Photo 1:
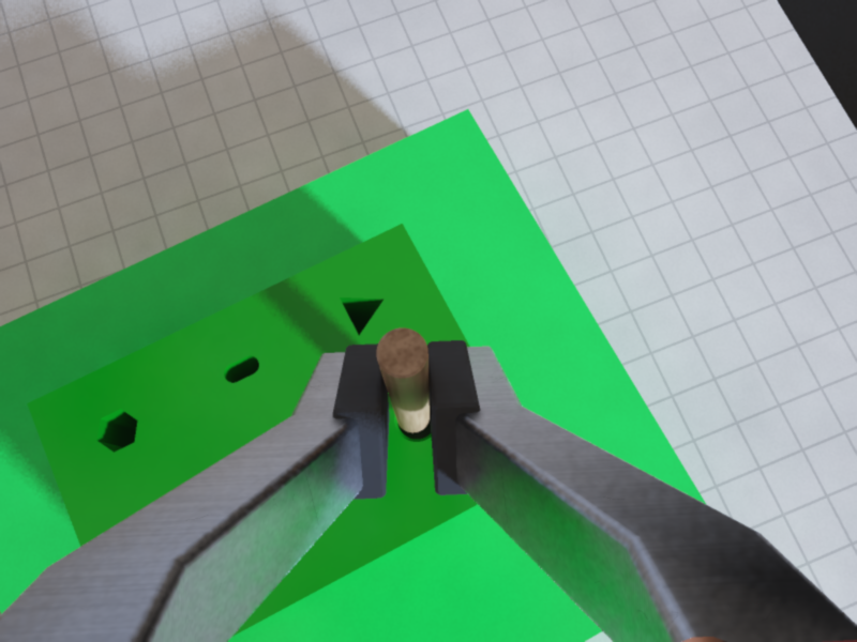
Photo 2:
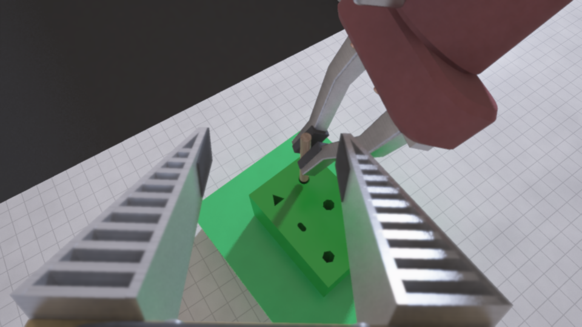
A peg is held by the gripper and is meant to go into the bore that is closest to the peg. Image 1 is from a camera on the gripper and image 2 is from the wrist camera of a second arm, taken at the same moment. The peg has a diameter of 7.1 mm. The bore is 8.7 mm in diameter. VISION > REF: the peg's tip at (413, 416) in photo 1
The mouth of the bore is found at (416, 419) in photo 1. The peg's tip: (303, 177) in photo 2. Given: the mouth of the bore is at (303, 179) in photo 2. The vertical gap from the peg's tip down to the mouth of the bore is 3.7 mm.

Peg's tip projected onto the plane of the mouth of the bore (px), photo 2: (303, 180)
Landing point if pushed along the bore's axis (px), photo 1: (413, 418)
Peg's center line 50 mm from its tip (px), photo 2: (305, 145)
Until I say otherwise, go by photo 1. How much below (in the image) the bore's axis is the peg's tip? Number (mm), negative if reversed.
-0.2
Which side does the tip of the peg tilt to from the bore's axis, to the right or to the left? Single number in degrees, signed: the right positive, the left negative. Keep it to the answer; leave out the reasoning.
0
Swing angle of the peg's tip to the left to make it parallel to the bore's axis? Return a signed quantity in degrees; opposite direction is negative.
0
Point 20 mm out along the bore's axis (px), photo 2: (304, 167)
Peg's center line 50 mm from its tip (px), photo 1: (404, 368)
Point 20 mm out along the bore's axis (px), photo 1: (414, 404)
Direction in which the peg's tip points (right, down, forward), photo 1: [0.00, 0.27, 0.96]
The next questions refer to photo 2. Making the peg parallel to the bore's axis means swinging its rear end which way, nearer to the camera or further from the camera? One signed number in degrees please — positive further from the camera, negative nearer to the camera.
0
